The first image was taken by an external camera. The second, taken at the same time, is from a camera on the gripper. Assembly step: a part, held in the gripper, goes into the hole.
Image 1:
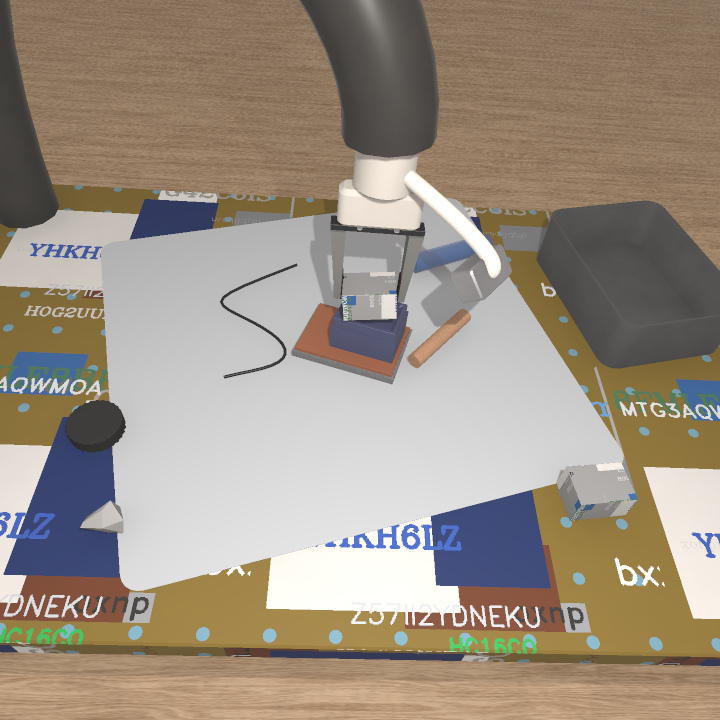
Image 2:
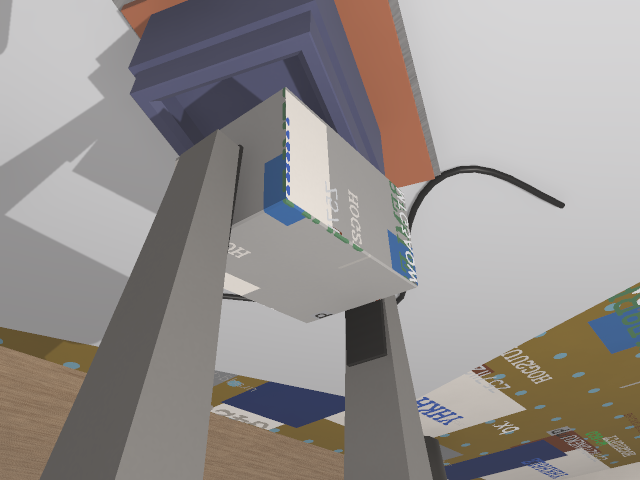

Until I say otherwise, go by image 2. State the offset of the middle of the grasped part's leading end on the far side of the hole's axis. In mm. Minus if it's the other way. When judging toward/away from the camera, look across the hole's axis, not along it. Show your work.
Image 2: leading end at [296, 175], hole at [270, 157]
Image 1: leading end at [369, 308], hole at [371, 310]
Let g be the gap along the axis, d the offset away from image 2's camera, and s the offset to the right in image 2
s ≈ 8.1 mm
In image 2 it looks 4.2 mm out along the axis: 0.69 g + 0.73 d - 0.03 s = 4.2
In image 1 it looks -2.1 mm across the axis (right is positive): -0.78 d - 0.62 s = -2.1
Solving: g = 10.4 mm, d = -3.7 mm
So: -3.7
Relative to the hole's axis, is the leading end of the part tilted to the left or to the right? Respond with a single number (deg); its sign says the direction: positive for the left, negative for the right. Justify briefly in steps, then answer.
Leading end at [296, 175]
30 mm back along its center line: [298, 269]
If it were straight, that would be at [292, 262]
The difference has a component of 6.6 px to the right
At about 4.02 px/mm, that's 6.6 / 4.02 = 1.6 mm
Its rear end leans asin(1.6 / 30) = 3° that way, so its leading end points to the left
So: 3
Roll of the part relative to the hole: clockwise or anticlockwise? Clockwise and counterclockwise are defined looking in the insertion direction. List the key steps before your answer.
Across its leading end, its midline runs from [249, 200] to [351, 146]
Matched to the hole, that would run from [237, 191] to [360, 158]
So it's rolled about 18° anticlockwise
So: anticlockwise
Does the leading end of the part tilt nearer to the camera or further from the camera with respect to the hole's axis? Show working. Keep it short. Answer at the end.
Leading end at [296, 175]
30 mm back along its center line: [298, 269]
If it were straight, that would be at [292, 262]
The difference has a component of 8.0 px further from the camera
At about 2.28 px/mm, that's 8.0 / 2.28 = 3.5 mm
Its rear end leans asin(3.5 / 30) = 7° that way, so its leading end points nearer to the camera
So: nearer
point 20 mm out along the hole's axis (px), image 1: [373, 296]
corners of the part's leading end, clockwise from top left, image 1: [344, 298], [394, 296], [396, 319], [344, 320]
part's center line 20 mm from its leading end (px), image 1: [369, 292]
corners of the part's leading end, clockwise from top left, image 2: [178, 157], [285, 87], [401, 191], [304, 234]
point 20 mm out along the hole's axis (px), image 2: [265, 207]
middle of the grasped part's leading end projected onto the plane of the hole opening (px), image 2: [298, 150]
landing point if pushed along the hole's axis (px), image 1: [368, 316]
